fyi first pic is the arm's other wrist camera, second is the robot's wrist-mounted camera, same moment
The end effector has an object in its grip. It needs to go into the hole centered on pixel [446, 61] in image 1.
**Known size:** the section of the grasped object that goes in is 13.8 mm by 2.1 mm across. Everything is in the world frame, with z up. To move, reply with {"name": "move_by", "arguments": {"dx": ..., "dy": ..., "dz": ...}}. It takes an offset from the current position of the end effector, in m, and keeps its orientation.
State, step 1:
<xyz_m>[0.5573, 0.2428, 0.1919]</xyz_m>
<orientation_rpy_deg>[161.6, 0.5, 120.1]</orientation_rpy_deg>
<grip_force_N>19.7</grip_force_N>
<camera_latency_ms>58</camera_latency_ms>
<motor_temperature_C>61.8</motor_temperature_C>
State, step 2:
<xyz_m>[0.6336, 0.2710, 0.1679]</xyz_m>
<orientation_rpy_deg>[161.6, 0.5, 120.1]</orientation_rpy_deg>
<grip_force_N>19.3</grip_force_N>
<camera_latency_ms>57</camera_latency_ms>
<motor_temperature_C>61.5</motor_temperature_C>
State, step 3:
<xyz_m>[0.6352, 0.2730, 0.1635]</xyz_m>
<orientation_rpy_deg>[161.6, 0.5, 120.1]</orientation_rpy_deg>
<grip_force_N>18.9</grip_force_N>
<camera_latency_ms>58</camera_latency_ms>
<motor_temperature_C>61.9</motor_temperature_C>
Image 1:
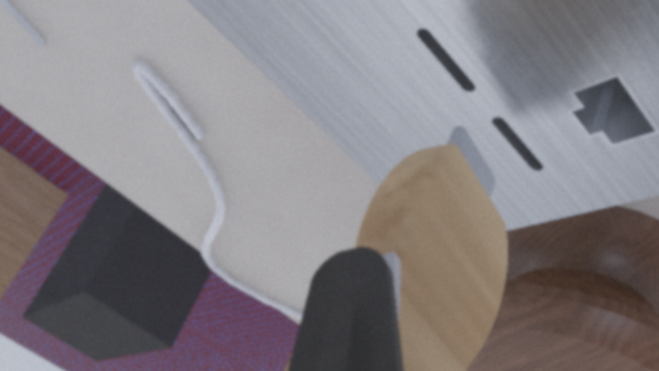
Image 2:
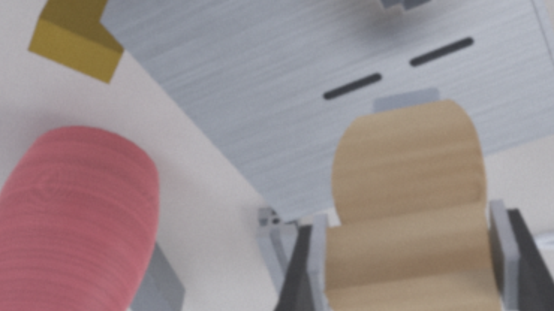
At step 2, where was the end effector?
[0.6336, 0.2710, 0.1679]

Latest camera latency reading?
58 ms
